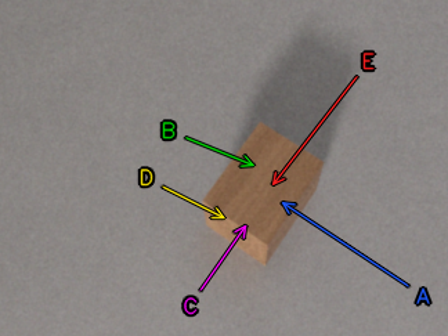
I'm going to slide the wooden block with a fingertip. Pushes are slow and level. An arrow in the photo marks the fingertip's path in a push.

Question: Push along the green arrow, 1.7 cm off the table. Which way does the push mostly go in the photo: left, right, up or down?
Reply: right

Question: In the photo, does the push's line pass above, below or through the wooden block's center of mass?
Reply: Above it

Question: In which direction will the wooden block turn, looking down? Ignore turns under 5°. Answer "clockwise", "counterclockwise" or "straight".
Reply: clockwise
